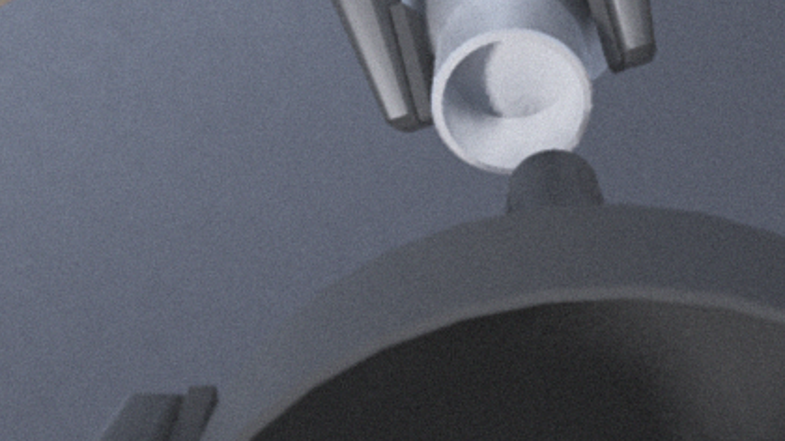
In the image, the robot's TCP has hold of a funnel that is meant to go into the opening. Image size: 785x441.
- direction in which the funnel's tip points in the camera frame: [-0.02, -0.38, 0.92]
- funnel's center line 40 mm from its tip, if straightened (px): [572, 410]
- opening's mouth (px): [512, 105]
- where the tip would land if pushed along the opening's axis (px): [545, 104]
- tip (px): [553, 189]
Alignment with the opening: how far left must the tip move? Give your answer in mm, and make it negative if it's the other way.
4
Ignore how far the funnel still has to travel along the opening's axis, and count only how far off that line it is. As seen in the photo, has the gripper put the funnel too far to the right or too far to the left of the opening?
It has put it too far to the right.
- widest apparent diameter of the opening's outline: 142 px
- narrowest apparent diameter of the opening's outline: 128 px
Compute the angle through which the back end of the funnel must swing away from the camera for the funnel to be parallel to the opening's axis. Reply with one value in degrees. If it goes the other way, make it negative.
1
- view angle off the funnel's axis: 28°
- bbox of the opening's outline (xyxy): [441, 39, 583, 167]
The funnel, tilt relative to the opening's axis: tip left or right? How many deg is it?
0°
